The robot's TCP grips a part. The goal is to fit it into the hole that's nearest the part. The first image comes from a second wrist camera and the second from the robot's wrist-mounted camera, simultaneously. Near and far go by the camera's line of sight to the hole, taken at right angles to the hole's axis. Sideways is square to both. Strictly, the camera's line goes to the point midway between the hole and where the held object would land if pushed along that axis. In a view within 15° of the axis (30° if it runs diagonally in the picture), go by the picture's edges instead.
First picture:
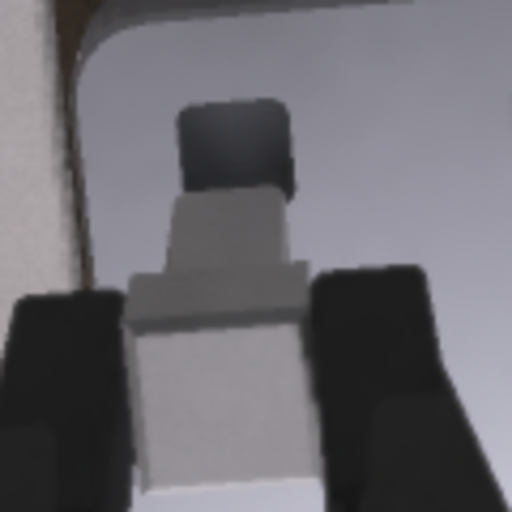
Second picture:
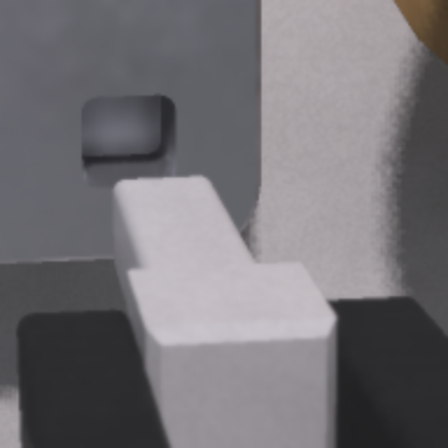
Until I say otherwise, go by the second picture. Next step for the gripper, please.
It's lined up and straight, so guide it straight in.
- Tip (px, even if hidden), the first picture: [232, 241]
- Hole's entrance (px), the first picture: [236, 155]
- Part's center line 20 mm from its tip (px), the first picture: [228, 323]
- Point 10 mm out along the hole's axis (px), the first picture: [234, 187]
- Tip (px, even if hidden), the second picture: [162, 223]
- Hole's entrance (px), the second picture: [129, 141]
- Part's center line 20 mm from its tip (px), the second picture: [200, 314]
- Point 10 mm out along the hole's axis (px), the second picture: [140, 170]
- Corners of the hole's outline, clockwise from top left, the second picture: [80, 98], [175, 94], [176, 184], [82, 188]
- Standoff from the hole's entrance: 25.6 mm
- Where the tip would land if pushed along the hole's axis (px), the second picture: [129, 141]
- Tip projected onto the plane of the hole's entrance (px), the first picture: [235, 155]

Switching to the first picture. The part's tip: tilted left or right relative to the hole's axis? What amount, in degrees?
0.3° right
